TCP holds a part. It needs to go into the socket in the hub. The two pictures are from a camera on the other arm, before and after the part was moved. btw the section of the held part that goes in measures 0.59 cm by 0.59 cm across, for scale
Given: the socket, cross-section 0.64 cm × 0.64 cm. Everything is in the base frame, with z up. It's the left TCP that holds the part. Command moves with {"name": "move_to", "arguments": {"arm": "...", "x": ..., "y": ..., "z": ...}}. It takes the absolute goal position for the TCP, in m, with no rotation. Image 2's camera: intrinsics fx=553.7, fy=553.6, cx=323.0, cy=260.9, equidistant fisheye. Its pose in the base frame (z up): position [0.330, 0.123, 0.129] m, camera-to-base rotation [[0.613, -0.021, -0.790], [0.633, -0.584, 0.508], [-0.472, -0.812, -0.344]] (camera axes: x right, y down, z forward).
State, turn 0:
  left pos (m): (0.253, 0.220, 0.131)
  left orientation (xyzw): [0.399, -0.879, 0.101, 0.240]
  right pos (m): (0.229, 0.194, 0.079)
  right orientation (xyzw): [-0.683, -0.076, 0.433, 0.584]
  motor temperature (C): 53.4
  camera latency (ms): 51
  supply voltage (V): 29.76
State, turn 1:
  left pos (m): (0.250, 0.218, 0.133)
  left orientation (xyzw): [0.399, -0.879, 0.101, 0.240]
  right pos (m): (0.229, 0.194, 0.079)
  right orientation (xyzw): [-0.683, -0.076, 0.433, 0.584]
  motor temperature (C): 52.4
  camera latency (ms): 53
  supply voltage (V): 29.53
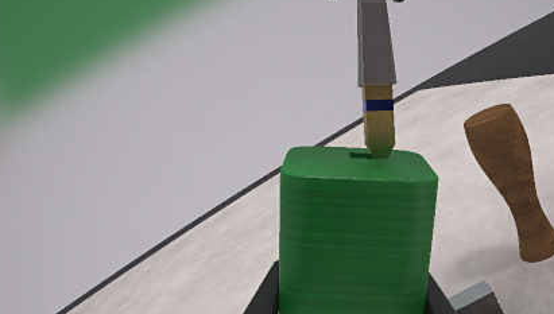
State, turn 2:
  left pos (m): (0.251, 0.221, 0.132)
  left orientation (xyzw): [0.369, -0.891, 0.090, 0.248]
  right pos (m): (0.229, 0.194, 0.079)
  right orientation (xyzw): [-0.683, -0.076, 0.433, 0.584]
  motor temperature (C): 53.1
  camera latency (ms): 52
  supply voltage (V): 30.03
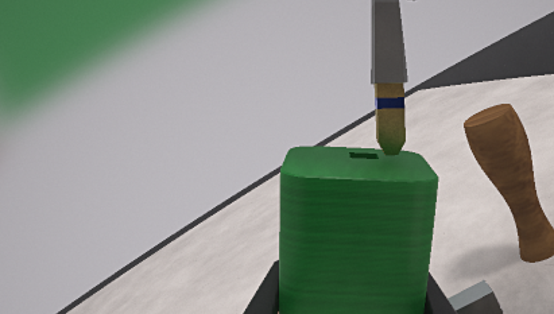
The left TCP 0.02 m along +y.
{"name": "move_to", "arguments": {"arm": "left", "x": 0.251, "y": 0.241, "z": 0.132}}
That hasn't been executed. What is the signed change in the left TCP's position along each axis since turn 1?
(0.001, 0.003, -0.001)
